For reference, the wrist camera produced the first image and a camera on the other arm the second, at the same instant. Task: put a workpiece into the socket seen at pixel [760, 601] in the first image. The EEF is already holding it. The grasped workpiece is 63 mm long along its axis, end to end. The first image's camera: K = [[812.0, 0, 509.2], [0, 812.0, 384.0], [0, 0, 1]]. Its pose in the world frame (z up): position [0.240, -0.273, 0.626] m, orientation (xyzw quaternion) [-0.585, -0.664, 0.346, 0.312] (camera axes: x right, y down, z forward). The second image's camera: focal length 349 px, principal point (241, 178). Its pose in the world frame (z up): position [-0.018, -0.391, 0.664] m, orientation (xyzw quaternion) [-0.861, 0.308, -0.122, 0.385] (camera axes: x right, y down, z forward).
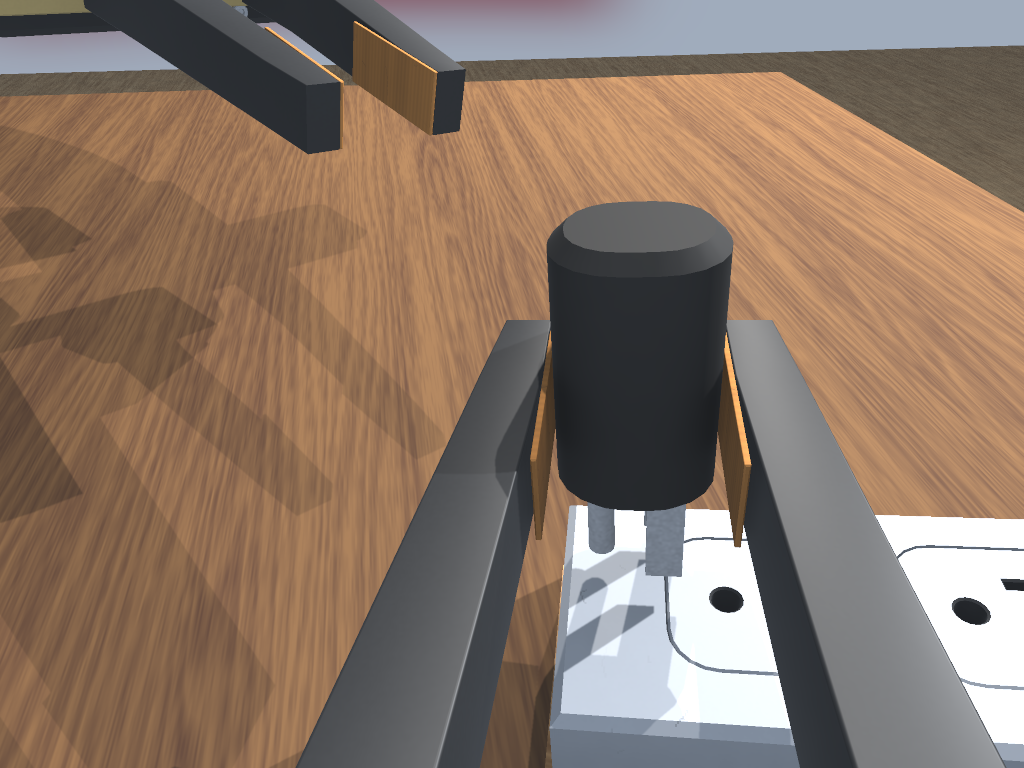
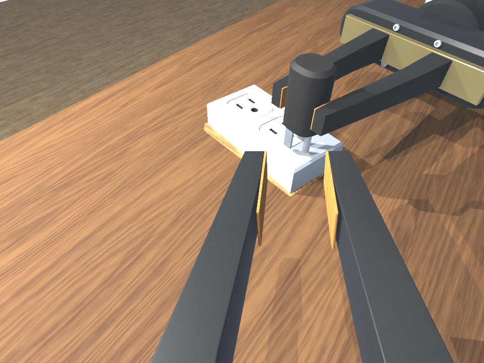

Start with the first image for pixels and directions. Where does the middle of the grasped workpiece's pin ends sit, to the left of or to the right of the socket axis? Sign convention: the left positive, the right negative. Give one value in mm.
22.8

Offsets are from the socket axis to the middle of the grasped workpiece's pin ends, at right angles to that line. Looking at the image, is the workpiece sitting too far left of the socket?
Yes

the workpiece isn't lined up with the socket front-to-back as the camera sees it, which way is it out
back, away from the camera

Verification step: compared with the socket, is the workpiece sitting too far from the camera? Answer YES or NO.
YES

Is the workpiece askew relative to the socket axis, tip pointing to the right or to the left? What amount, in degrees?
0.4° right

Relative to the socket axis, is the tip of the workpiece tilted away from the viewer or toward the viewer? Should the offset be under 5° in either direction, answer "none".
none
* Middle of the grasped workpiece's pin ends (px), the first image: (633, 547)
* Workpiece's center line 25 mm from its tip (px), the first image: (635, 439)
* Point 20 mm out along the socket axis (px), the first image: (773, 517)
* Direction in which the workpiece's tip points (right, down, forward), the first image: [0.07, 0.84, 0.54]
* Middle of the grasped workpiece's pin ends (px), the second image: (299, 146)
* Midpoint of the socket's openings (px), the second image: (284, 131)
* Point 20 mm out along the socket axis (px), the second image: (287, 108)
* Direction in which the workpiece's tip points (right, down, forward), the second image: [-0.01, 0.69, 0.73]
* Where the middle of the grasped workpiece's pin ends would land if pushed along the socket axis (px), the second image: (298, 151)
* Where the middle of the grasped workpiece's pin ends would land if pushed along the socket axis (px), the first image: (633, 563)
